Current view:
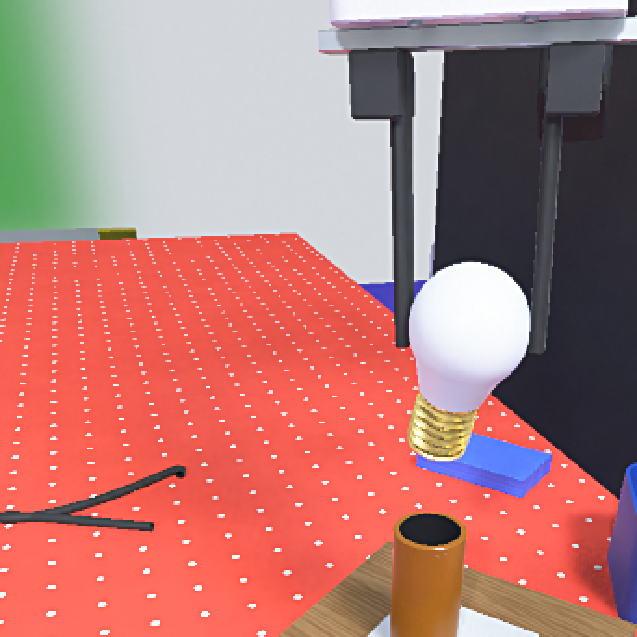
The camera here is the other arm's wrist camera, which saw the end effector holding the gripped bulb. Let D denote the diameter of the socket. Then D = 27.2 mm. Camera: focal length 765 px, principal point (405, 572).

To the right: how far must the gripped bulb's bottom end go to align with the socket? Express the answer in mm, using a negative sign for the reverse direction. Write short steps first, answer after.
Leading end at (435, 442), socket at (430, 529)
Gap along the axis ≈ 38.5 mm
Pushed straight in, it lands at (431, 522)
Its miss has a component of 0.5 px to the right
Scale that way ≈ 2.26 px/mm
Offset = 0.5 / 2.26 = 0.2 mm
So: -0.2
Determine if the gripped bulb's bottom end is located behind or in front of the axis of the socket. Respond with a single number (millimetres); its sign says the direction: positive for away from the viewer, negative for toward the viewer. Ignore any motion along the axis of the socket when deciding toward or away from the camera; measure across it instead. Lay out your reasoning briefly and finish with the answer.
Leading end at (435, 442), socket at (430, 529)
Gap along the axis ≈ 38.5 mm
Pushed straight in, it lands at (431, 522)
Its miss has a component of 7.1 px away from the viewer
Scale that way ≈ 1.15 px/mm
Offset = 7.1 / 1.15 = 6.2 mm
So: 6.2
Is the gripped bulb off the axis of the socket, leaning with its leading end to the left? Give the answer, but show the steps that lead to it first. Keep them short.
Leading end at (435, 442)
50 mm back along its center line: (466, 338)
If it were straight, that would be at (443, 322)
The difference has a component of 23.6 px to the right
At about 2.66 px/mm, that's 23.6 / 2.66 = 8.9 mm
Its top leans asin(8.9 / 50) = 10° that way, so its leading end points to the left
So: yes
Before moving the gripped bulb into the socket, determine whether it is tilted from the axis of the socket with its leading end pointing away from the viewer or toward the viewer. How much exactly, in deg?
13 deg away
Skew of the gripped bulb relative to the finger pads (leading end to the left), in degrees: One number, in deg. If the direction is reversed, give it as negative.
16
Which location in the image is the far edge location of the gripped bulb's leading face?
(438, 426)
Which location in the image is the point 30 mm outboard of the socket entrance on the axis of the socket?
(433, 467)
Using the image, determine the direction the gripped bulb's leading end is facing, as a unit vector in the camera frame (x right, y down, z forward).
[-0.20, 0.65, 0.73]
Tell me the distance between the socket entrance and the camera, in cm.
33.7 cm
